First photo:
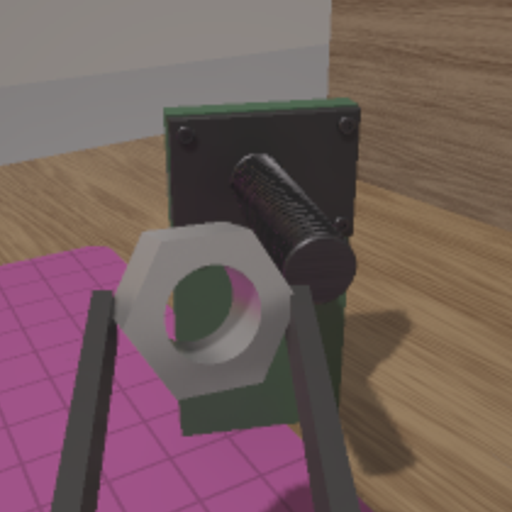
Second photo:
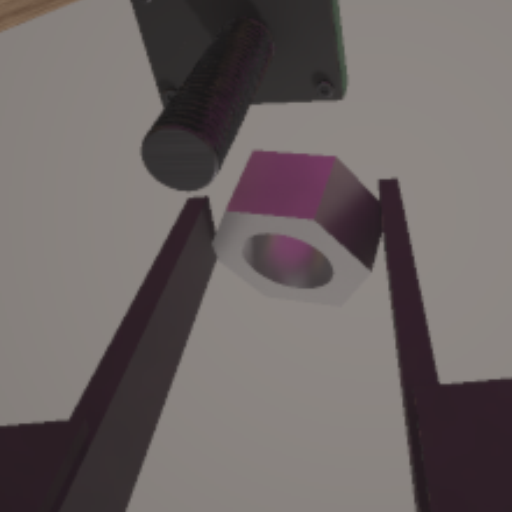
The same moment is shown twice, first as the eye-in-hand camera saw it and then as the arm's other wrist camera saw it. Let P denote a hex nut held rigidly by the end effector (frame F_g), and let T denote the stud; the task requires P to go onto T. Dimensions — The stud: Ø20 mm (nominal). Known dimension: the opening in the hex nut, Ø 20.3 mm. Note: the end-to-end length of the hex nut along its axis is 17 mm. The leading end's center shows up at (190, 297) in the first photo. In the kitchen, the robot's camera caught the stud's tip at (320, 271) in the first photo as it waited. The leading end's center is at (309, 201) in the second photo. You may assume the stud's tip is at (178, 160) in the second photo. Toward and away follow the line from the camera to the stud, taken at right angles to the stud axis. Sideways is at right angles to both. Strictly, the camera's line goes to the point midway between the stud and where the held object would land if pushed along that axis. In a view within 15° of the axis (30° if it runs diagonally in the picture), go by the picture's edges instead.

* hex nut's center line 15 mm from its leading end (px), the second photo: (290, 254)
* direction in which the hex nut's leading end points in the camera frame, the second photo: [0.22, -0.77, 0.60]
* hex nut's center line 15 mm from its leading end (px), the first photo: (210, 312)
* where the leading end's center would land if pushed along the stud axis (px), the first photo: (183, 270)
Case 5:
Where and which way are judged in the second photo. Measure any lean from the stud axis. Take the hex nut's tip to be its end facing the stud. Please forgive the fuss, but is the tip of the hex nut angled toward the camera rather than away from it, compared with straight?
Yes
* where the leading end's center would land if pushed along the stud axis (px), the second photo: (318, 168)
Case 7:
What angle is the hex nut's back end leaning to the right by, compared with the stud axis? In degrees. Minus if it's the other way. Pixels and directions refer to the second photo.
-1.2
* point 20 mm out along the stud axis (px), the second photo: (150, 208)
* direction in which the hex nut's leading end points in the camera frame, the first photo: [-0.32, -0.13, 0.94]
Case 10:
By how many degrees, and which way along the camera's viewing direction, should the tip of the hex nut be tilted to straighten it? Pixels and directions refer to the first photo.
9.9° toward the camera
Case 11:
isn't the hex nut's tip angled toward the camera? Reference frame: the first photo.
no
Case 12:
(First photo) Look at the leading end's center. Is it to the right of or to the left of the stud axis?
left
